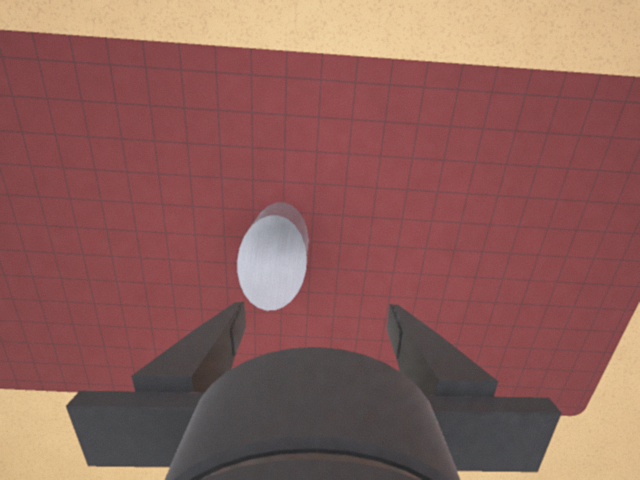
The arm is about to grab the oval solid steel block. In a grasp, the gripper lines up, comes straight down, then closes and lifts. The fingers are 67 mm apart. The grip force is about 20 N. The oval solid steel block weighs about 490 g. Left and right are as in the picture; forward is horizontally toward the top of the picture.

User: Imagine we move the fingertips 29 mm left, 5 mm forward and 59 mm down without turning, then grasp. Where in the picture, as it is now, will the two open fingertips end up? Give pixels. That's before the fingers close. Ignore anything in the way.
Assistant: (221, 254) and (324, 256)

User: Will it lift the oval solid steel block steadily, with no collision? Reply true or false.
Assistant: true

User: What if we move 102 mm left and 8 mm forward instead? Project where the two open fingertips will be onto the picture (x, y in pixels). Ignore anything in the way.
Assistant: (23, 299) and (168, 302)

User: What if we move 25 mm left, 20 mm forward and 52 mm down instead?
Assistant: (220, 236) and (330, 238)

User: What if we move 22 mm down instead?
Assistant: (254, 290) and (379, 292)

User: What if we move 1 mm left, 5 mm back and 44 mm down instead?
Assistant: (261, 278) and (370, 280)

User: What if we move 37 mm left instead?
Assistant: (166, 314) and (308, 316)

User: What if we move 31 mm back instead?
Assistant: (250, 366) and (382, 368)

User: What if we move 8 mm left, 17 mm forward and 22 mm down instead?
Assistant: (236, 261) and (365, 264)

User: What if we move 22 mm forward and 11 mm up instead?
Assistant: (234, 283) and (397, 286)
